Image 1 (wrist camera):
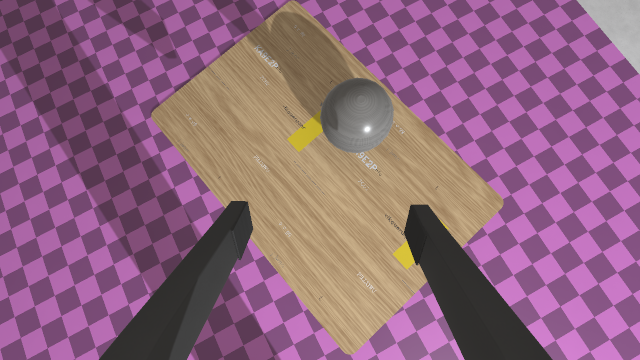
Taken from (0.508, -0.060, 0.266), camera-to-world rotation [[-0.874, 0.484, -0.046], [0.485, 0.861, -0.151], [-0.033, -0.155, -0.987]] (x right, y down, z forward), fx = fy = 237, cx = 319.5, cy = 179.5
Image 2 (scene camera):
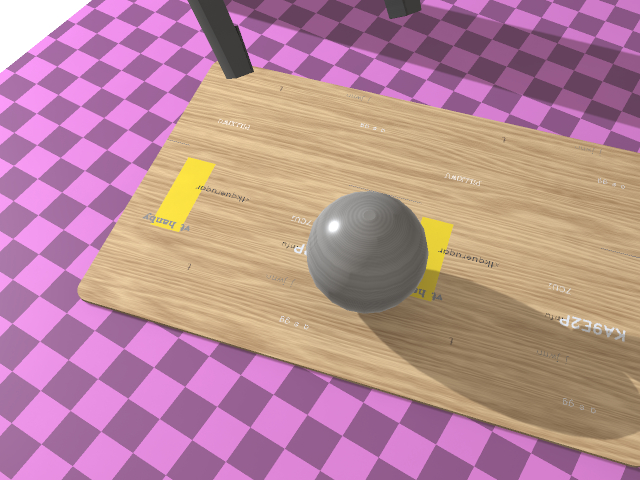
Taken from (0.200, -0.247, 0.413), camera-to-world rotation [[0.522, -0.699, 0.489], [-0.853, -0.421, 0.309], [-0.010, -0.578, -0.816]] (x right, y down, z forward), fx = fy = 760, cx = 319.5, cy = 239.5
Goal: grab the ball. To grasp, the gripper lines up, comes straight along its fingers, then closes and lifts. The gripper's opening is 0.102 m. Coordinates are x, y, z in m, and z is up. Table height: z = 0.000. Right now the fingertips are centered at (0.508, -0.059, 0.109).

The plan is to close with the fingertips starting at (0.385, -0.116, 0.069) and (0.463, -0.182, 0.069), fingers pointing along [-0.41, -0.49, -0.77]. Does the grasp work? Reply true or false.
false
